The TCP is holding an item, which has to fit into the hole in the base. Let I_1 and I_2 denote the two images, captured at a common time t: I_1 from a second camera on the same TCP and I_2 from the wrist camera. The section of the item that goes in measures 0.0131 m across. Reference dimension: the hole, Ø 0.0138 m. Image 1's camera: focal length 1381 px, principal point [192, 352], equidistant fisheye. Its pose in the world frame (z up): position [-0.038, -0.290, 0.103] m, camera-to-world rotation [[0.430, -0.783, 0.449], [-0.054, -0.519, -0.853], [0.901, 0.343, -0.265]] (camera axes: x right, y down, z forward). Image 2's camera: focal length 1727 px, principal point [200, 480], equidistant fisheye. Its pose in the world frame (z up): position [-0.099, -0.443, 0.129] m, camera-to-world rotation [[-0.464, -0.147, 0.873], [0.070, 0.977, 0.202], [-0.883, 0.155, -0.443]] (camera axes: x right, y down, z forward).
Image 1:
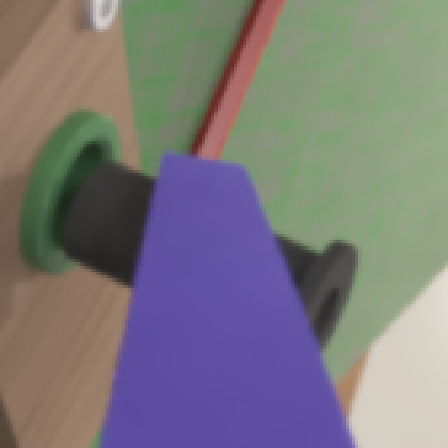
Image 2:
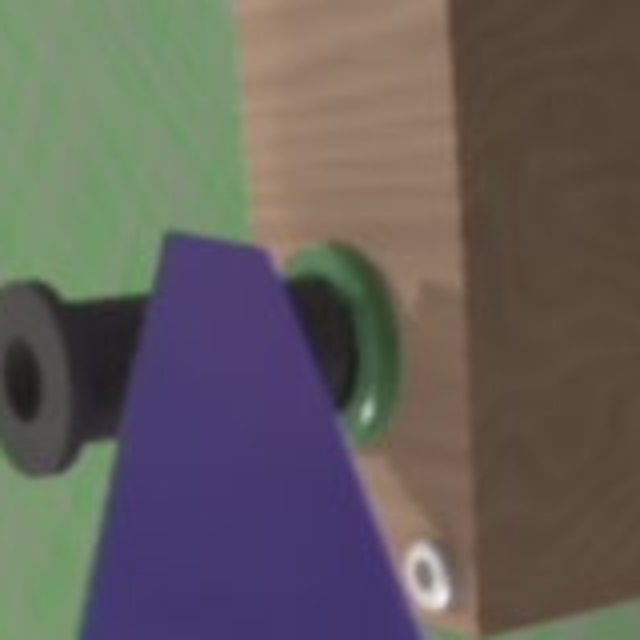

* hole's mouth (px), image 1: [83, 197]
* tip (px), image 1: [93, 210]
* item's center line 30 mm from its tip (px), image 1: [315, 313]
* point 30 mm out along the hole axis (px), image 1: [315, 279]
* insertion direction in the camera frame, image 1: [-0.90, -0.34, 0.27]
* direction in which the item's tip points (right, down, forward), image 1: [-0.86, -0.42, 0.29]
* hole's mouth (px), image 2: [316, 346]
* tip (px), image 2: [306, 342]
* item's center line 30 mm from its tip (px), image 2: [32, 378]
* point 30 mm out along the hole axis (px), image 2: [34, 386]
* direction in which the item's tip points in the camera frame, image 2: [0.84, -0.15, 0.52]
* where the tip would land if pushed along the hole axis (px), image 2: [321, 340]
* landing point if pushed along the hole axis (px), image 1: [80, 206]
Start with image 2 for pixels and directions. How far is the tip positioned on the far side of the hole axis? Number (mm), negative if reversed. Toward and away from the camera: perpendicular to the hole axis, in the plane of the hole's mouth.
-1.0
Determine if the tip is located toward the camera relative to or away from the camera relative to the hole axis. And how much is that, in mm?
toward, 1.0 mm
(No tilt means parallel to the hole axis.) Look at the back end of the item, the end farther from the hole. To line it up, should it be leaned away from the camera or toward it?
Away
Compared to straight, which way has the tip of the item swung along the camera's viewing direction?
Away from the camera
